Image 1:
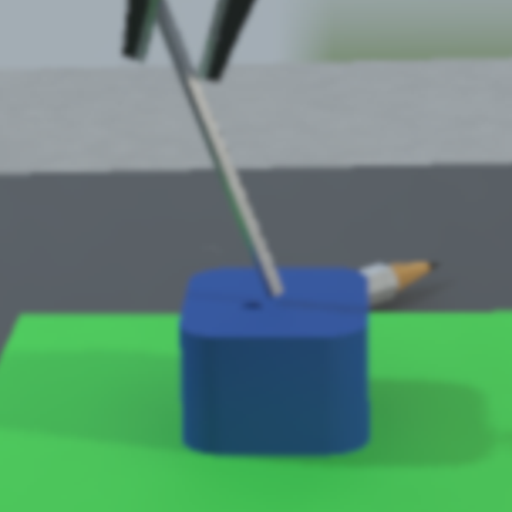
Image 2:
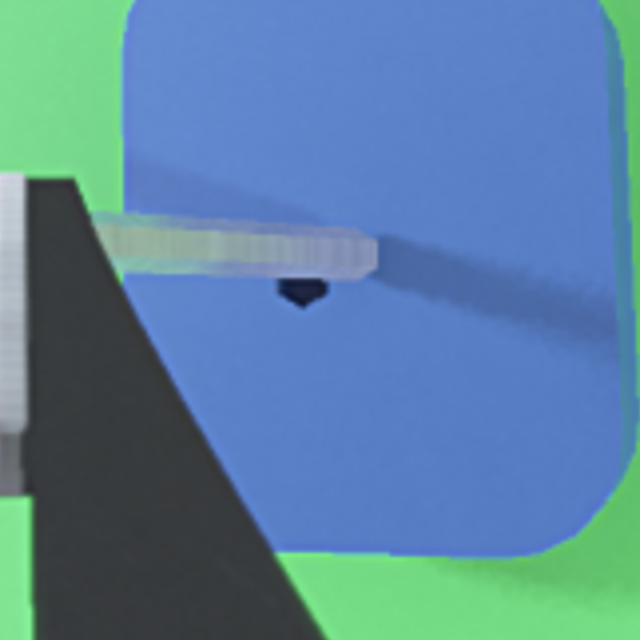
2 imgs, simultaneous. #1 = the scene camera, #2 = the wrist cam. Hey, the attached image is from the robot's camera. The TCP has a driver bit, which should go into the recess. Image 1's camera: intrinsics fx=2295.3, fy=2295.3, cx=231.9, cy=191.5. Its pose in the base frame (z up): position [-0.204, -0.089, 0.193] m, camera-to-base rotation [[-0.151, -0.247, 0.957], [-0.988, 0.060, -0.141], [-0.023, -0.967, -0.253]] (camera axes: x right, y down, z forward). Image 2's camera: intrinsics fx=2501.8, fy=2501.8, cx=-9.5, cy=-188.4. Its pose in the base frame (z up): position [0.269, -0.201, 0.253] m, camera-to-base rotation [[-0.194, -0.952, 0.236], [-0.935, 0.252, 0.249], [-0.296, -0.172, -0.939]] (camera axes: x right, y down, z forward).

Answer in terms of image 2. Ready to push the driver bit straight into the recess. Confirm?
Not yet. Tilt the driver bit's tail end 20.3 degrees right, pivoting on its leading end. Move the driver bit 5.2 mm left and 2.0 mm toward the bottom of the picture. Then slide it straight in.
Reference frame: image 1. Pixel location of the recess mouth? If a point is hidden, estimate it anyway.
(252, 305)
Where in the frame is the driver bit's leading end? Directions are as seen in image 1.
(276, 294)
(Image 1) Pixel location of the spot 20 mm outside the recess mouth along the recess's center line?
(250, 218)
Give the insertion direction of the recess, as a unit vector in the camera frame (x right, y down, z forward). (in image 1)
[0.02, 0.97, 0.25]
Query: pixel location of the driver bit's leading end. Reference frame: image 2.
(358, 254)
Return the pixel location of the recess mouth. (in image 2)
(301, 278)
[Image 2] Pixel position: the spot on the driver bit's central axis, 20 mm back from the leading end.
(230, 247)
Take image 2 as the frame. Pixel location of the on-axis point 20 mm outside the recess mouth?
(254, 279)
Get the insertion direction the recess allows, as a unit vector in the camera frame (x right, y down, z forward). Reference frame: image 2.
[0.30, 0.17, 0.94]
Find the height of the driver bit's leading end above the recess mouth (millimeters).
1.9
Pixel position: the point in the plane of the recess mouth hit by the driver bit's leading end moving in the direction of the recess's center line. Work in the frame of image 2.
(362, 254)
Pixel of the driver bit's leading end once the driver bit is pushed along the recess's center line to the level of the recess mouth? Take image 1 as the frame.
(276, 302)
